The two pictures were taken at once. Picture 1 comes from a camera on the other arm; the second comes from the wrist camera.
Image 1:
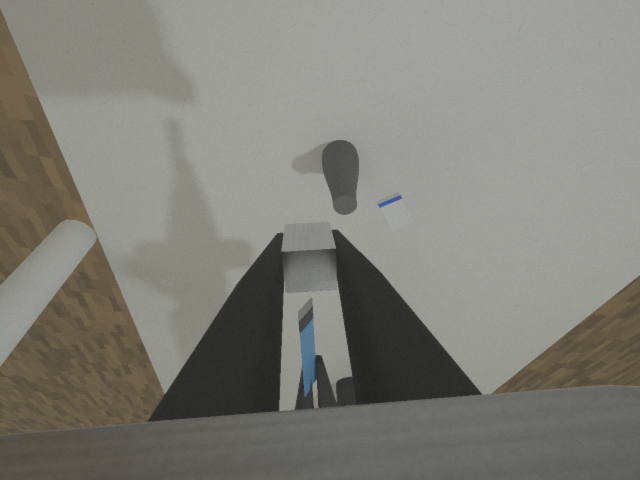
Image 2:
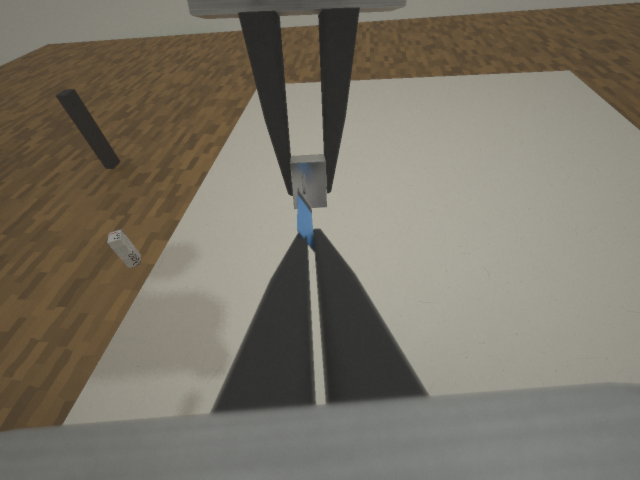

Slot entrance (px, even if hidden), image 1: [302, 275]
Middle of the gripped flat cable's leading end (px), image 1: [305, 304]
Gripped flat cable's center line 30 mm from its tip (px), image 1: [309, 362]
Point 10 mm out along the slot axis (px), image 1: [304, 297]
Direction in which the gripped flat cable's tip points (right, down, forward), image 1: [-0.04, -0.93, -0.37]
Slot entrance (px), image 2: [303, 184]
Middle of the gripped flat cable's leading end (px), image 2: [304, 197]
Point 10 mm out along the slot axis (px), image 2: [304, 190]
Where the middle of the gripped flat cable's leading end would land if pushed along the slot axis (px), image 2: [304, 187]
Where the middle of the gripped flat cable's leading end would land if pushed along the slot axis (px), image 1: [303, 273]
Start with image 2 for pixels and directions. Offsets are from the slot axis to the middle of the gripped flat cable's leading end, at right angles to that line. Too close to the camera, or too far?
Too far.
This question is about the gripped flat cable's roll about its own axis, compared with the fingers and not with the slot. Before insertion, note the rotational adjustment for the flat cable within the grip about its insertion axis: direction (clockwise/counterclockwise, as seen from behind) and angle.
Clockwise, 31°
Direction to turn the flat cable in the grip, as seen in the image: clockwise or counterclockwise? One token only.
clockwise
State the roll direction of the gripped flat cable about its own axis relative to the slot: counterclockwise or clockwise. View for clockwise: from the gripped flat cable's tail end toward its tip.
Counterclockwise
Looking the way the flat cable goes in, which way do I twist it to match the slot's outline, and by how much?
Clockwise, 31°
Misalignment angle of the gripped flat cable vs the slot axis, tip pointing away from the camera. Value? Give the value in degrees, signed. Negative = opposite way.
0
